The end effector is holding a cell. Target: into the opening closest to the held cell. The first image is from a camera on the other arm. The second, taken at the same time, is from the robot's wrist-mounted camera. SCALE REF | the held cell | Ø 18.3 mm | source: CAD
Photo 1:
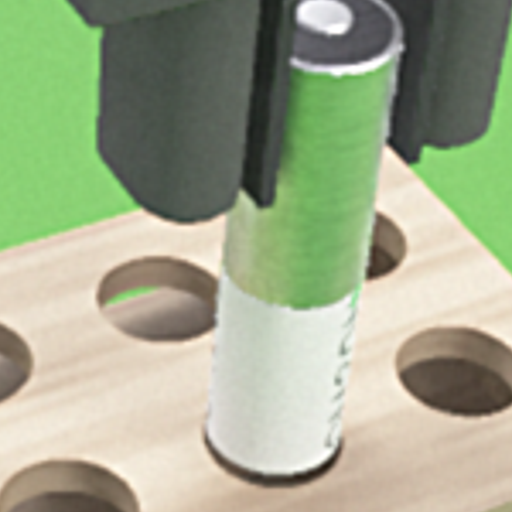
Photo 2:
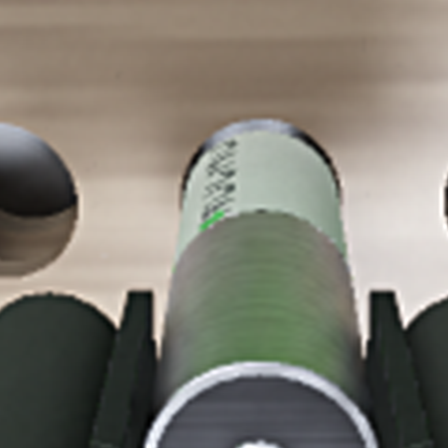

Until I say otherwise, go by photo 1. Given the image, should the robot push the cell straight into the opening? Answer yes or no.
Yes. It's lined up and straight, so guide it straight in.
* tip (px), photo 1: [272, 427]
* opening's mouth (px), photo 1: [273, 437]
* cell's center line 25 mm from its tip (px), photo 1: [290, 287]
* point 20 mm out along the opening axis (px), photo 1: [287, 328]
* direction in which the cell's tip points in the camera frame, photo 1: [-0.09, 0.70, 0.71]
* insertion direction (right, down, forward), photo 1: [-0.09, 0.70, 0.71]
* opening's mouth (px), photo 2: [260, 199]
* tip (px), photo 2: [261, 207]
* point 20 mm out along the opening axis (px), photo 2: [260, 256]
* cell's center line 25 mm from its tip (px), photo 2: [261, 283]
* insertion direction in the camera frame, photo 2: [0.00, -0.46, 0.89]
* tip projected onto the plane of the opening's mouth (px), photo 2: [261, 202]
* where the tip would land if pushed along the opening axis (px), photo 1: [271, 436]
